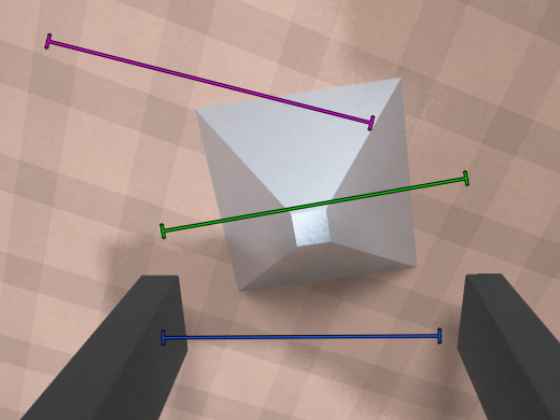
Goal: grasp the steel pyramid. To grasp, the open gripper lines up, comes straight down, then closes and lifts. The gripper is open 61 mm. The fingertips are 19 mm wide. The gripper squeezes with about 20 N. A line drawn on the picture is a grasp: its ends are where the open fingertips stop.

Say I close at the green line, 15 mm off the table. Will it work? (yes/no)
no
